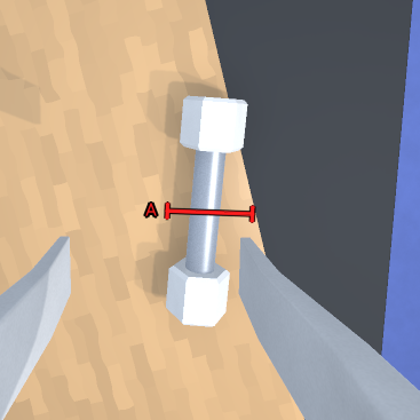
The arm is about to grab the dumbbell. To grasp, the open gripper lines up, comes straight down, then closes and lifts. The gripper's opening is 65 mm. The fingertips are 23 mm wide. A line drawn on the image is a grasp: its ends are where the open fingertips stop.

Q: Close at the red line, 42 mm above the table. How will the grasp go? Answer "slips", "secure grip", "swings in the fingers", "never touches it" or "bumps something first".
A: never touches it
